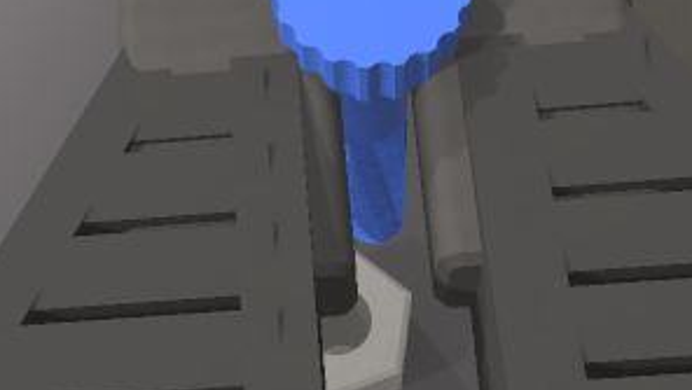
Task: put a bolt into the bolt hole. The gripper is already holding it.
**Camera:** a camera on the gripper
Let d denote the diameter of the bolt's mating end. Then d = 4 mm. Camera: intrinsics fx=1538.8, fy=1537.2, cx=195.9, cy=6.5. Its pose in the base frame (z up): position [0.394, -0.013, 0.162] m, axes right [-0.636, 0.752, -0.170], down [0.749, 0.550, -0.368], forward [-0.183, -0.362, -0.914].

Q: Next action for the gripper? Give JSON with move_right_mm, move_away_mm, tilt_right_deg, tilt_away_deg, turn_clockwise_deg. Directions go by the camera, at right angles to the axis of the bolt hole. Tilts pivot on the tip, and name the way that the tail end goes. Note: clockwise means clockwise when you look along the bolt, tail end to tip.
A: {"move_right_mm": -2.9, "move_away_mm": -2.6, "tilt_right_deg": 0, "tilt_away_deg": -4, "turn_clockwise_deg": 0}
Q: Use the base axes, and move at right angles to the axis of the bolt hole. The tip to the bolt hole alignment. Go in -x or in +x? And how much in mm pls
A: +x, 3.8 mm
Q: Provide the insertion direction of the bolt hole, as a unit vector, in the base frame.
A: [0.10, 0.00, -1.00]
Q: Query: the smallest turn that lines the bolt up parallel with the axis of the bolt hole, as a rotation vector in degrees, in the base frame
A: [-2, 3, 0]
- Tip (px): (373, 216)
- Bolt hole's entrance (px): (335, 319)
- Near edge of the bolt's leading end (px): (375, 245)
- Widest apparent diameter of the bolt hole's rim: 72 px
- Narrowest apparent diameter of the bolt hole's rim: 70 px
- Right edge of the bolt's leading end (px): (404, 214)
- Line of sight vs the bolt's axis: 22°
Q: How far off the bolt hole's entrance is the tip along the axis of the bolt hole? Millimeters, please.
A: Hard to tell when looking along the axis: roughly 13 to 26 mm. A side view would settle it.
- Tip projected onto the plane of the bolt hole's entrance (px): (374, 283)
